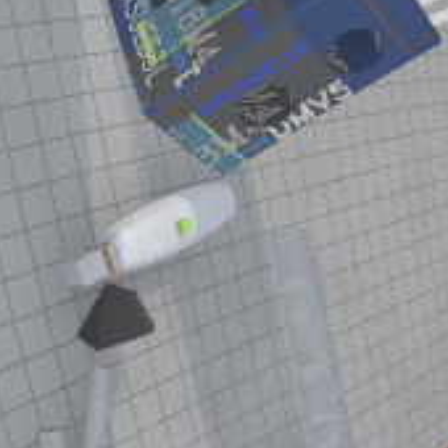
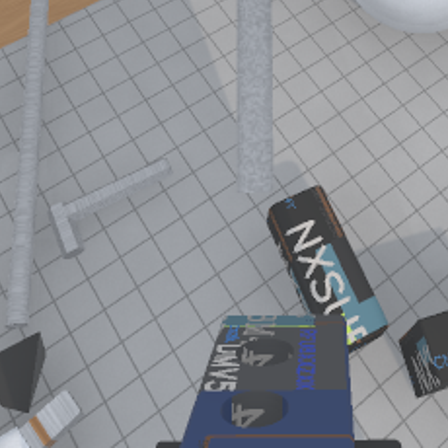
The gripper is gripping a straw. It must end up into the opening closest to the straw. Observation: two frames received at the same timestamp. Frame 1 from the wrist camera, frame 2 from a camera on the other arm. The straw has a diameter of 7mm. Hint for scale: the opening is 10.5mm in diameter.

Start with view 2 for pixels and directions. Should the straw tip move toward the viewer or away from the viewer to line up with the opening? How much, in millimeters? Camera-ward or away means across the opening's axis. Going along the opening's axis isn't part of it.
toward, 5.8 mm
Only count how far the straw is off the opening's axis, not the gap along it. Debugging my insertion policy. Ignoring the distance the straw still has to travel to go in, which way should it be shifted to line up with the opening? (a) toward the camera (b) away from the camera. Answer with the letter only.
a
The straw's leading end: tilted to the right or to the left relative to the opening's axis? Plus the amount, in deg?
0°
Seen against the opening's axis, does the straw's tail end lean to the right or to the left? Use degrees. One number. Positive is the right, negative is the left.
0
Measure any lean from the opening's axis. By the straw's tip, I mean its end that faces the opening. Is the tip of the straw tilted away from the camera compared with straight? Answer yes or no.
no
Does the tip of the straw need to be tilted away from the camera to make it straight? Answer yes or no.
yes
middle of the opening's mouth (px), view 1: (267, 107)
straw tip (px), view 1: (290, 239)
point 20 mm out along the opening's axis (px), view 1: (299, 185)
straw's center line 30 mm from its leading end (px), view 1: (323, 401)
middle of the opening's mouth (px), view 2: (265, 351)
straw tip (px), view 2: (255, 191)
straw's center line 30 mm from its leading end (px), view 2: (254, 32)
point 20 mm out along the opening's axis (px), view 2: (265, 237)
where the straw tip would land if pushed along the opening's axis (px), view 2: (254, 337)
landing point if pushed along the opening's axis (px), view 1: (248, 130)
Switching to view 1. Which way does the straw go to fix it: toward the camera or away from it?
Toward the camera, 4.0 mm.
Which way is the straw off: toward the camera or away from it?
Away from the camera, 4.0 mm.
